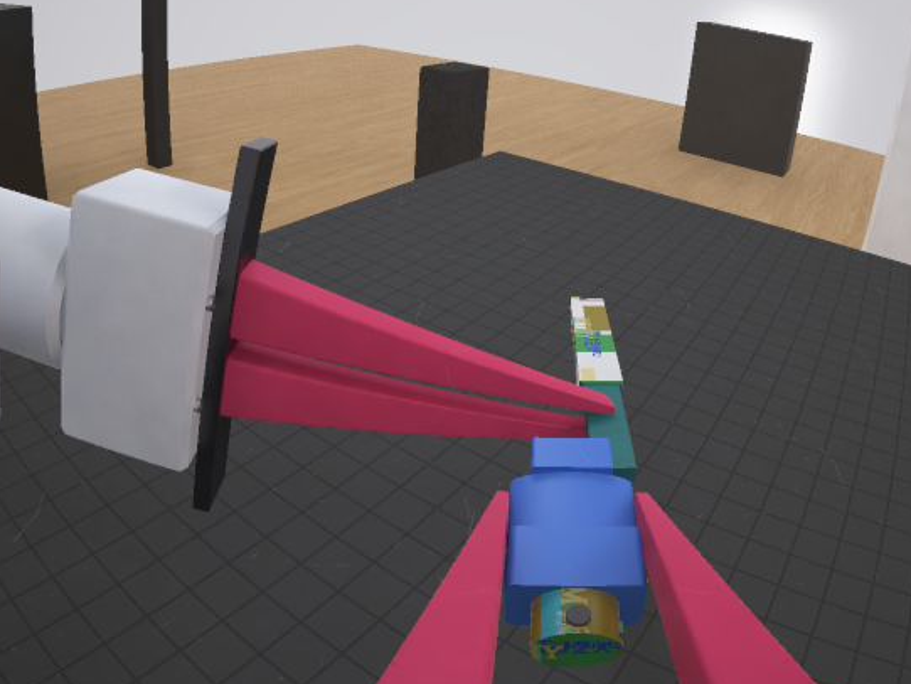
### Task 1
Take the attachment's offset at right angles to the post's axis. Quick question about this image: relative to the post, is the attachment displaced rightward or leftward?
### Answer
It's displaced leftward.

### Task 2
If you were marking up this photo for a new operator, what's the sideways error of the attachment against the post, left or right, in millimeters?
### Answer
Left, 11.8 mm

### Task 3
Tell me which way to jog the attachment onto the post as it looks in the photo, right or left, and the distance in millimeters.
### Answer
Right, 11.8 millimeters

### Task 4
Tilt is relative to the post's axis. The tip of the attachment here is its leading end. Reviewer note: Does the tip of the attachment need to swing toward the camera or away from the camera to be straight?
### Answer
The tip needs to swing 9.7° away from the camera.

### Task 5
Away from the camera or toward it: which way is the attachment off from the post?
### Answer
toward

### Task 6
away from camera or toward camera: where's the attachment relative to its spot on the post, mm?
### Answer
toward camera, 9.3 mm
